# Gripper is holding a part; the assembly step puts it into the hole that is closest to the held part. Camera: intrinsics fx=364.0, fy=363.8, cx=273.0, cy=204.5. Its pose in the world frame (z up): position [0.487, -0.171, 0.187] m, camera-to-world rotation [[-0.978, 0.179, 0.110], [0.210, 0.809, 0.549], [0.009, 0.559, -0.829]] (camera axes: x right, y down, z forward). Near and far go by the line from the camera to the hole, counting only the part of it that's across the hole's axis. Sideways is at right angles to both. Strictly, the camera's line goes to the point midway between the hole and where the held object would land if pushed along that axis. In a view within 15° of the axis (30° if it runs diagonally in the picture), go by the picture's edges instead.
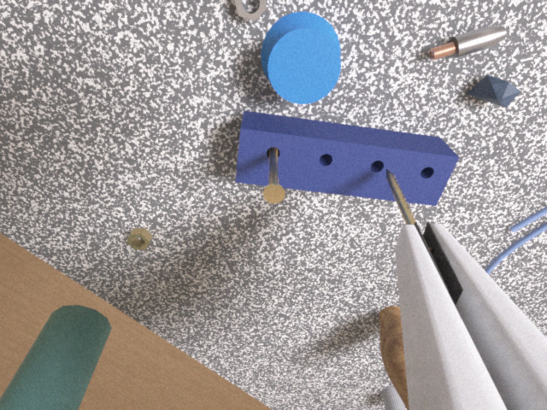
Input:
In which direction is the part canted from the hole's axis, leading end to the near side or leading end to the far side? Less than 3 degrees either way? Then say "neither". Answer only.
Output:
near side
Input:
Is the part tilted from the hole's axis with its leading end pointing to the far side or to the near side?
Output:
near side
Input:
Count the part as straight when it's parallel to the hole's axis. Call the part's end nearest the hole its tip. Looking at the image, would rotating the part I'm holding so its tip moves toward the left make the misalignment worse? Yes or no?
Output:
No
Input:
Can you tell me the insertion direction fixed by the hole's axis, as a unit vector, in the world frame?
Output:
[0.00, 0.00, -1.00]
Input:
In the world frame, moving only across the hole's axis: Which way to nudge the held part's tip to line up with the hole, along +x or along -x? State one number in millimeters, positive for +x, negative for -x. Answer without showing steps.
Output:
3.8
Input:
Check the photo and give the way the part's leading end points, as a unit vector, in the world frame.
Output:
[-0.01, -0.11, -0.99]
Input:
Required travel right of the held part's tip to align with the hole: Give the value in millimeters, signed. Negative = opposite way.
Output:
-3.4
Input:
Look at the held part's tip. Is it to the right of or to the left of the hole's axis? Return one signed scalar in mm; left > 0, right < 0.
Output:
-3.4
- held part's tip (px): (386, 169)
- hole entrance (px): (377, 166)
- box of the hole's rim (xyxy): [370, 160, 383, 172]
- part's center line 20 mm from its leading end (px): (398, 195)
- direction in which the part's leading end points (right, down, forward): [-0.02, -0.65, 0.76]
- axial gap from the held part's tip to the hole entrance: 4.1 mm
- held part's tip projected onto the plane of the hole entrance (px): (384, 165)
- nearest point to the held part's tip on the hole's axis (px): (379, 170)
